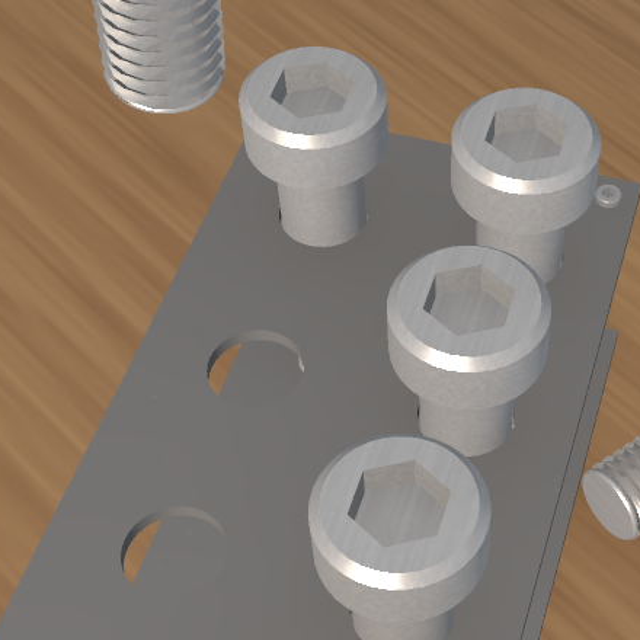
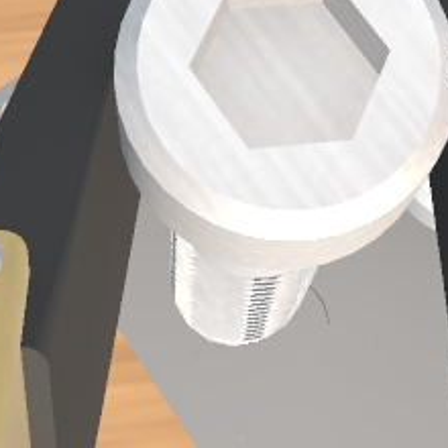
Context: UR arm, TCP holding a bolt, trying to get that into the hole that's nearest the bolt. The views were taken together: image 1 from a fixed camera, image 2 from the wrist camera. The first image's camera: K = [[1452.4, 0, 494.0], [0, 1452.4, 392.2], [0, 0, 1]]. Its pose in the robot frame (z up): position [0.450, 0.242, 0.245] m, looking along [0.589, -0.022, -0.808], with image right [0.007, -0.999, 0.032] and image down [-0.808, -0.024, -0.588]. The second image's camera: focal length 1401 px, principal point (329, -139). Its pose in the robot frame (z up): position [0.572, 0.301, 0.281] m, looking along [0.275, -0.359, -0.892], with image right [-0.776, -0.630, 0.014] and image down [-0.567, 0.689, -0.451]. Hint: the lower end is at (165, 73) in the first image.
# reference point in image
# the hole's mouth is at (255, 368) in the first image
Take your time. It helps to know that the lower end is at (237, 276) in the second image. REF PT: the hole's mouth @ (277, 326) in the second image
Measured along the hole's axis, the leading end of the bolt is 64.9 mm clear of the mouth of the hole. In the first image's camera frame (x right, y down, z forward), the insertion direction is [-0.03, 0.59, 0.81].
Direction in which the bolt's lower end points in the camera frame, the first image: [-0.11, 0.54, 0.84]
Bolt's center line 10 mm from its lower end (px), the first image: (159, 16)
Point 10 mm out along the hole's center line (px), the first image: (249, 331)
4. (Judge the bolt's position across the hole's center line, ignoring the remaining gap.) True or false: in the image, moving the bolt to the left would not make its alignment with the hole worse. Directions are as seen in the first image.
False
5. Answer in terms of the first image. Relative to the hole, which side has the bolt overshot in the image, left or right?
Left
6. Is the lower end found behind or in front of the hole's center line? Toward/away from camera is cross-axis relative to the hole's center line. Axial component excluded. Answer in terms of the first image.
Behind
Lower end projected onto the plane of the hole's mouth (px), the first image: (223, 366)
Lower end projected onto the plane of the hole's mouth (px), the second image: (255, 353)
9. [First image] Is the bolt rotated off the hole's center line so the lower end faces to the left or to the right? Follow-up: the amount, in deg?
Left, 3.3°
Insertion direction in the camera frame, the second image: [-0.01, 0.45, 0.89]
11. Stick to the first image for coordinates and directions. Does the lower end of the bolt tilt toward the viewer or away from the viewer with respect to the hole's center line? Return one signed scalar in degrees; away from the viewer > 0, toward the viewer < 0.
4.4
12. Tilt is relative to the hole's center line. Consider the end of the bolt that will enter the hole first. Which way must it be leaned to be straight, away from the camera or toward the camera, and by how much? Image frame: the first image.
Toward the camera, 4.4°
